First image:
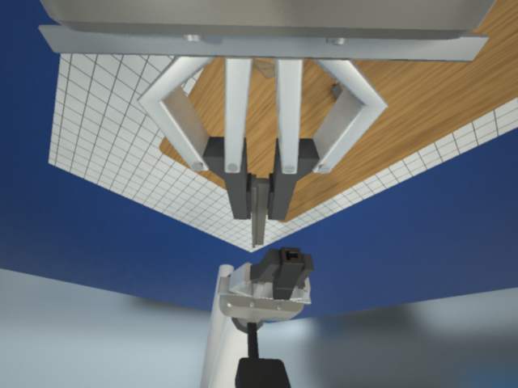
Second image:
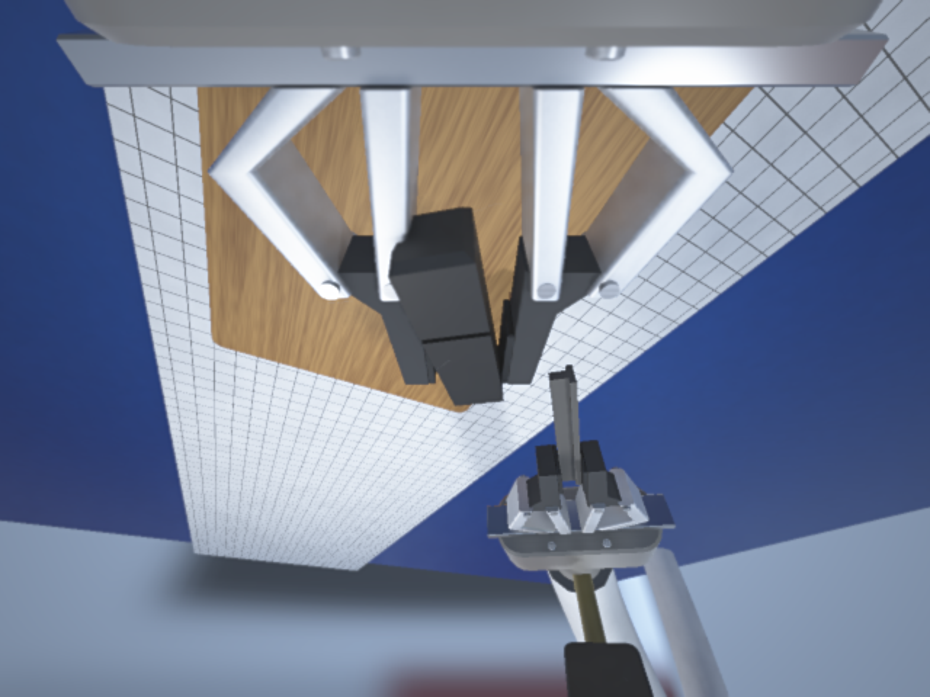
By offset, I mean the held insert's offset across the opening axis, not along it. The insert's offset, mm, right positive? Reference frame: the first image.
-32 mm

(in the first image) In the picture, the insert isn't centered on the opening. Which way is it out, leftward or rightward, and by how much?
Leftward, 32 mm

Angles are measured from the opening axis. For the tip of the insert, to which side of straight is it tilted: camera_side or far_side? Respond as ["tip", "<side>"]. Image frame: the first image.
["tip", "far_side"]

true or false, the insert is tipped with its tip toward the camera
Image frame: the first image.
false

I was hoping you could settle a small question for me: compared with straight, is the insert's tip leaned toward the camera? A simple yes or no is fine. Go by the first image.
No
